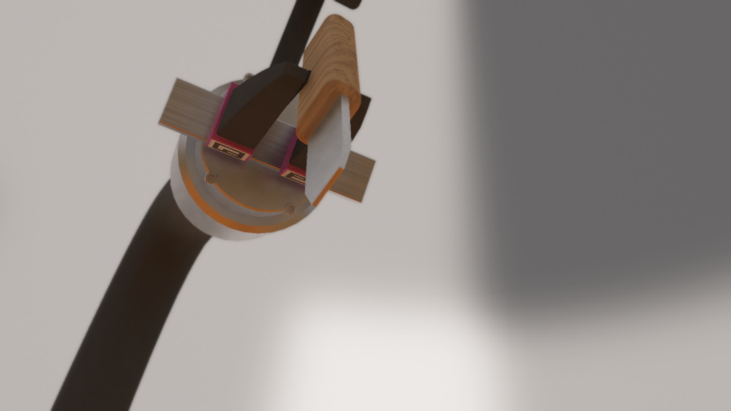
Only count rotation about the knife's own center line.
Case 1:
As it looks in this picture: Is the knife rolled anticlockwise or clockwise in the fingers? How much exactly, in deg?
clockwise, 8.6°
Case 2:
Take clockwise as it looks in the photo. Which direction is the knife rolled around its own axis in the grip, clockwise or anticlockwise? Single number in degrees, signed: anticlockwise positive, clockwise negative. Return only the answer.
-8.6
